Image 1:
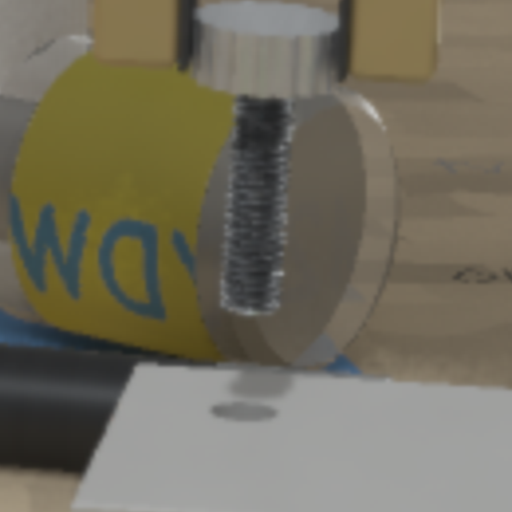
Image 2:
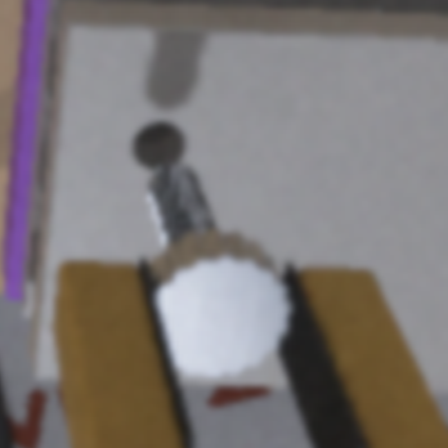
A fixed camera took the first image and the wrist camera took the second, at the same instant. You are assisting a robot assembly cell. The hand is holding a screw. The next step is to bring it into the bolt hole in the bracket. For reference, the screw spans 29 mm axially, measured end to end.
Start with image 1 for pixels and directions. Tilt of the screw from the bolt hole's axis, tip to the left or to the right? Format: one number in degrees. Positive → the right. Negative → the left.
-1.3
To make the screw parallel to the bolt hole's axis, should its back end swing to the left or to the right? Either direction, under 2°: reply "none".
none
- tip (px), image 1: [249, 307]
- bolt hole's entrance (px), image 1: [244, 411]
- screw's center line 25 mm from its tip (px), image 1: [266, 56]
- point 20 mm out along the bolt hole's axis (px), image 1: [253, 212]
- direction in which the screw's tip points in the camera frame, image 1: [-0.06, 0.95, 0.31]
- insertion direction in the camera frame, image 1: [-0.04, 0.96, 0.28]
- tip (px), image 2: [172, 183]
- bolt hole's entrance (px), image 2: [159, 146]
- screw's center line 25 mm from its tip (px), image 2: [212, 299]
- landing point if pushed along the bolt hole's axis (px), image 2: [160, 144]
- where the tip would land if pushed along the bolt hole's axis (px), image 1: [245, 411]
